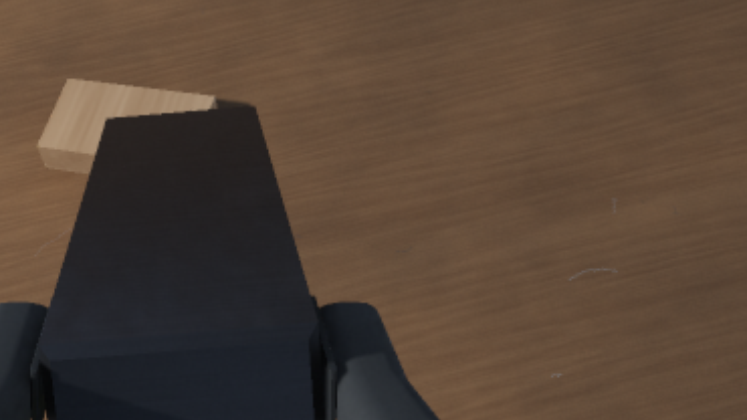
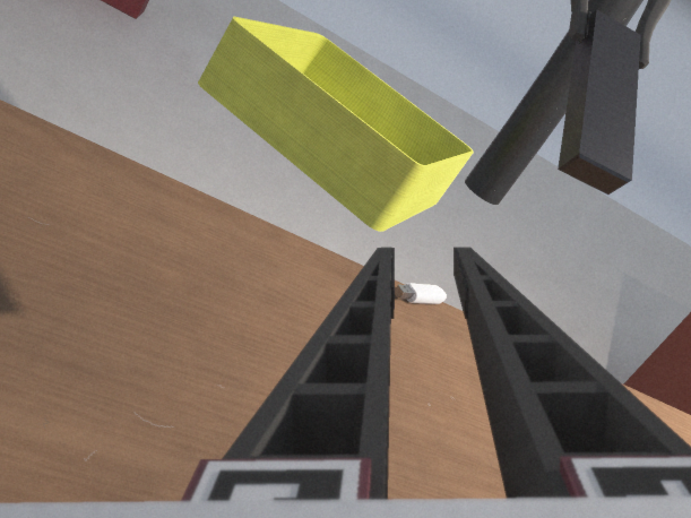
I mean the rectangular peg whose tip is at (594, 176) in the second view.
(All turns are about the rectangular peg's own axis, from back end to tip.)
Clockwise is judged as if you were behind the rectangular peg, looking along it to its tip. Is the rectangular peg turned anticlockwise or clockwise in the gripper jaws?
Anticlockwise

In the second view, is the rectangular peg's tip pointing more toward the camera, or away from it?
Toward

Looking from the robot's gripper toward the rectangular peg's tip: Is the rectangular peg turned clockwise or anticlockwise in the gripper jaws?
Anticlockwise
